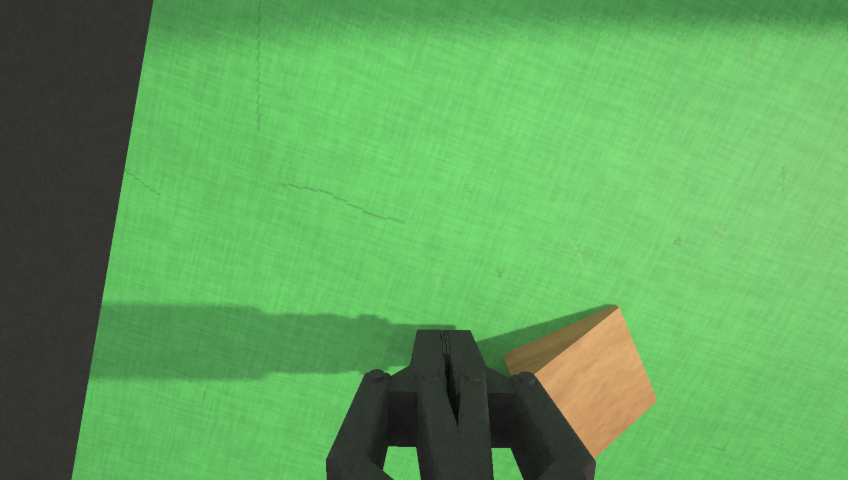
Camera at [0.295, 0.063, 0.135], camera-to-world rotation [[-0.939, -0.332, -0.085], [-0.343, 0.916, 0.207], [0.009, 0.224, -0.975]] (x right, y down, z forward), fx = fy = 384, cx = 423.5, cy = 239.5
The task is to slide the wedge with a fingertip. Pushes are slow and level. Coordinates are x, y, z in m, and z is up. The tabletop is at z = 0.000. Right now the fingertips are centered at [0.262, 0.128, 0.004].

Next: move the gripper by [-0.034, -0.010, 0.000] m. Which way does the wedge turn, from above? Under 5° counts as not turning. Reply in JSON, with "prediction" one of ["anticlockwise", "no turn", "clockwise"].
{"prediction": "clockwise"}

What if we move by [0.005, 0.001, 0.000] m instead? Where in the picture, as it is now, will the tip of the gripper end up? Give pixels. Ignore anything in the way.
[429, 350]
